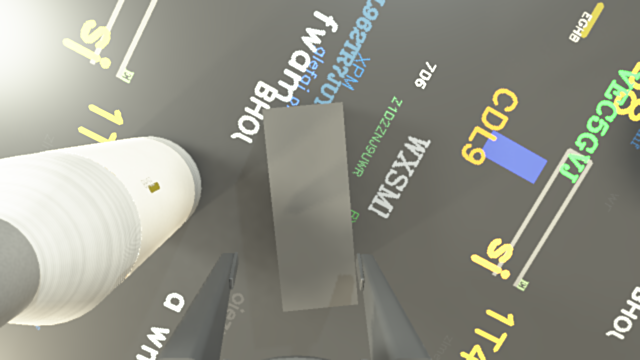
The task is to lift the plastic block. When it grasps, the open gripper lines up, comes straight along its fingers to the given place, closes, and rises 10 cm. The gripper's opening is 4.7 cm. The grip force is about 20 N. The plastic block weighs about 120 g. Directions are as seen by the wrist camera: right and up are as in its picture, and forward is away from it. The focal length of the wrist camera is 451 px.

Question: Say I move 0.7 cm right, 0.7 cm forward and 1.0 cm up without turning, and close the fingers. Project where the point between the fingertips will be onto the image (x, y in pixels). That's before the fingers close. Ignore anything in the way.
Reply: (315, 230)

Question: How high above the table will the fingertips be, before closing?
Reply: 5.2 cm

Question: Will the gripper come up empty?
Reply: Yes

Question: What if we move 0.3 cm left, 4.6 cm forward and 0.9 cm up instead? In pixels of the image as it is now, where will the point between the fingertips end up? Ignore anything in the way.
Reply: (295, 224)

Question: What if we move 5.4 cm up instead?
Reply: (297, 122)

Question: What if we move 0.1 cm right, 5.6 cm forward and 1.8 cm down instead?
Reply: (304, 272)

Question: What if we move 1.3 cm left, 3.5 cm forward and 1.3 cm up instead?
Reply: (275, 217)

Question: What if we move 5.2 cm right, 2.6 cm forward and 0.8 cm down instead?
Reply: (415, 265)

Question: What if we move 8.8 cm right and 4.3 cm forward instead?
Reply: (479, 242)

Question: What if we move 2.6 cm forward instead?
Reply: (300, 248)
